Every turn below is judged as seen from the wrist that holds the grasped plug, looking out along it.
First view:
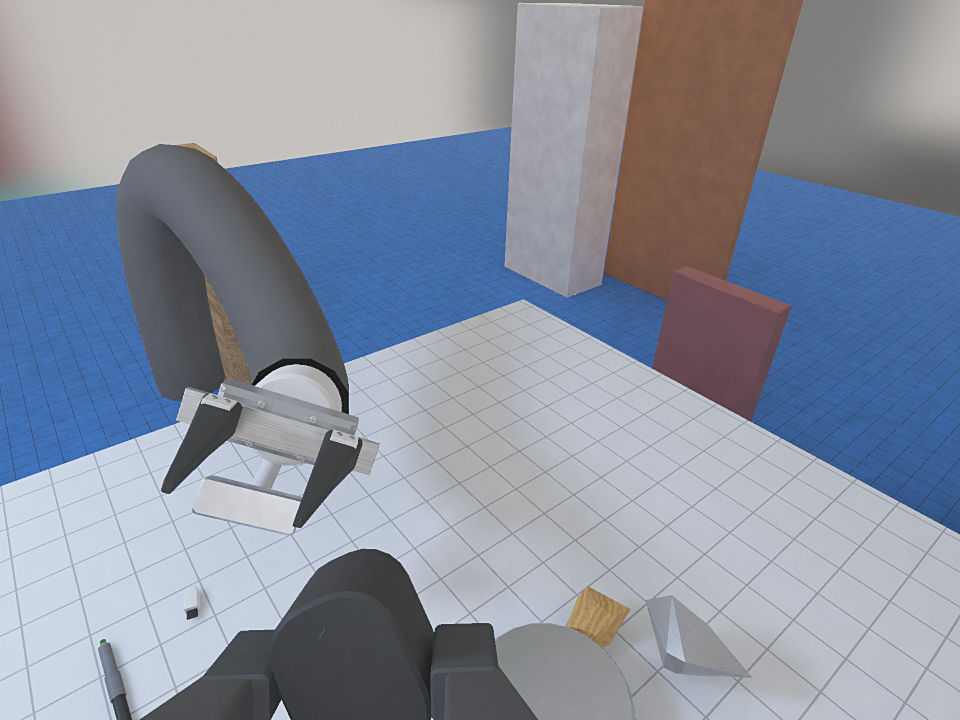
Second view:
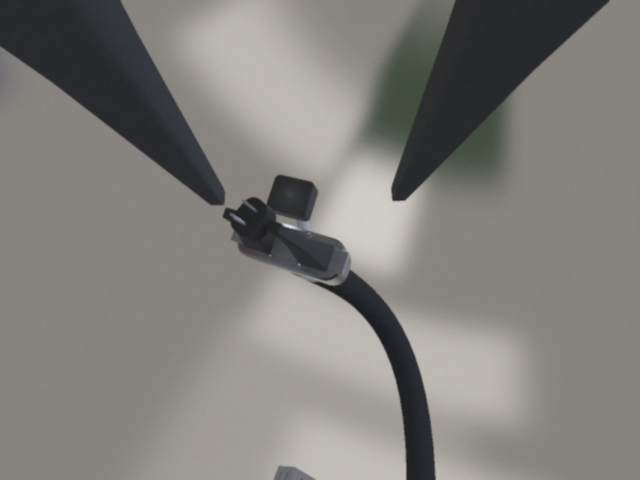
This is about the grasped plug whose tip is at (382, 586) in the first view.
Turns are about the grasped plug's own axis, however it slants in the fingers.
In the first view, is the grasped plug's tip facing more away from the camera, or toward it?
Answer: Away

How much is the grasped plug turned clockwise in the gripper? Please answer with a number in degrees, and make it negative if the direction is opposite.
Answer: -23

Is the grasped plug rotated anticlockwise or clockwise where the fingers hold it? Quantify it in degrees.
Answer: Anticlockwise, 23°
